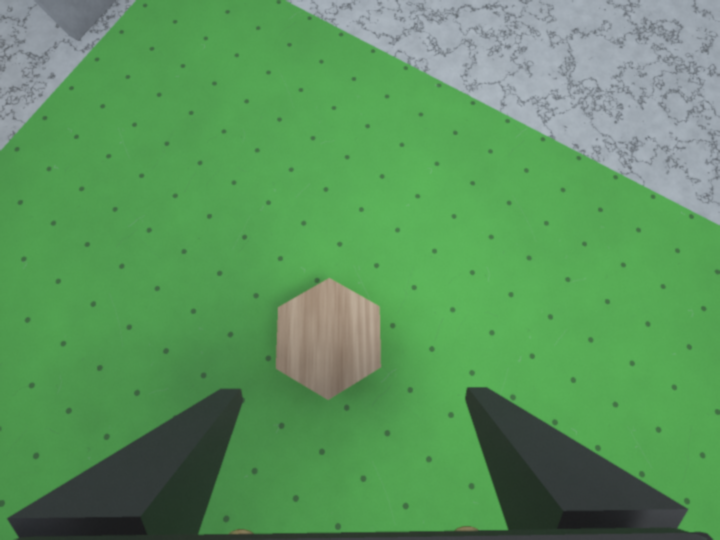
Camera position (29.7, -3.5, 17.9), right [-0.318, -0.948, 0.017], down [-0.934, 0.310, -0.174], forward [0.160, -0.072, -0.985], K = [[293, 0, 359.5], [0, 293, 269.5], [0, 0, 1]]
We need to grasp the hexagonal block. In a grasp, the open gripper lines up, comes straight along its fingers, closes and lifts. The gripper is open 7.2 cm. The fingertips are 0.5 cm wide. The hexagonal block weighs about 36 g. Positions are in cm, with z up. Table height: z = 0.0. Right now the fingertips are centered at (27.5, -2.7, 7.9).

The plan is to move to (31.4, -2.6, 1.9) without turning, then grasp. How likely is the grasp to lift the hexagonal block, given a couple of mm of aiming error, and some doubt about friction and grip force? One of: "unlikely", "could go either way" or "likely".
could go either way

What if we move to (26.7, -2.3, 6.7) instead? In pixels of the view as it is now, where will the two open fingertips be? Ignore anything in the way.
(248, 414) and (450, 412)

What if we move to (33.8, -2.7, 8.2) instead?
(193, 214) and (400, 214)

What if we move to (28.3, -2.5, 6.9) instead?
(241, 367) and (441, 367)

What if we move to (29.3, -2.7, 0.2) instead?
(284, 332) and (406, 331)
